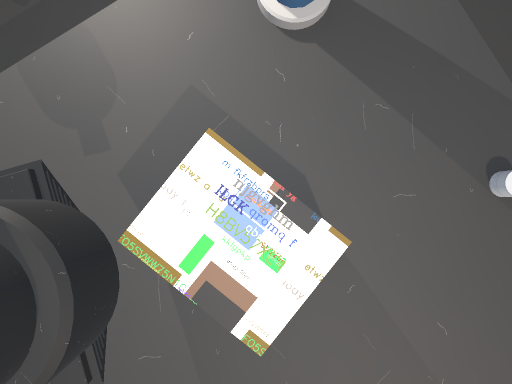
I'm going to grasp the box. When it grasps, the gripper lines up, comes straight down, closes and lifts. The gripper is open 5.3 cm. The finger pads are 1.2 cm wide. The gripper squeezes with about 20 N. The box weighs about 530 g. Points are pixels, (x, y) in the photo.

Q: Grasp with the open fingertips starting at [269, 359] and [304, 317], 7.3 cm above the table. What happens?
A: The fingers miss it, and close on air.
